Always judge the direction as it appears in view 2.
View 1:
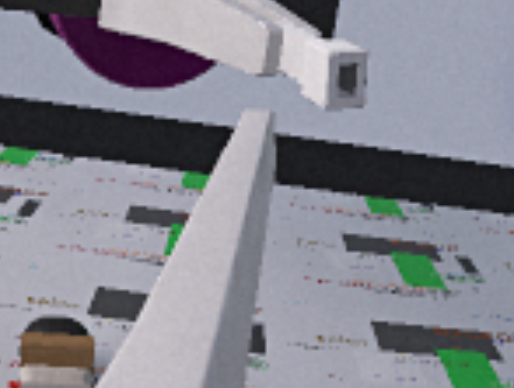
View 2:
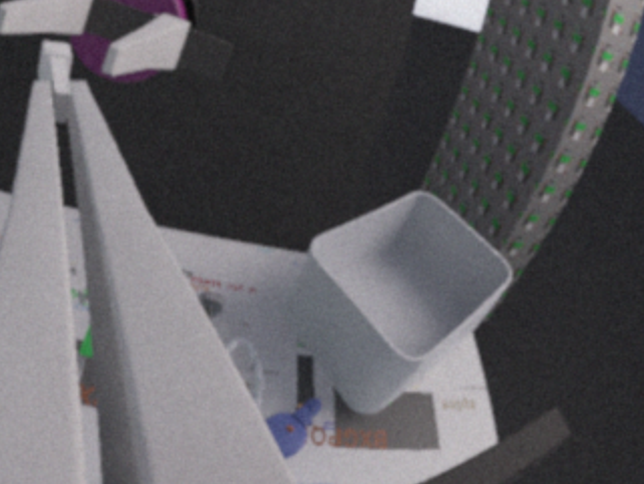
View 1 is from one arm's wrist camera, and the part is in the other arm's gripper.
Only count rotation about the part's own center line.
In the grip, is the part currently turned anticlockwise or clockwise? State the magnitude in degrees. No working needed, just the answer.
7° clockwise

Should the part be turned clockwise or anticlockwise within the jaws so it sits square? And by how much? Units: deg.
7° anticlockwise
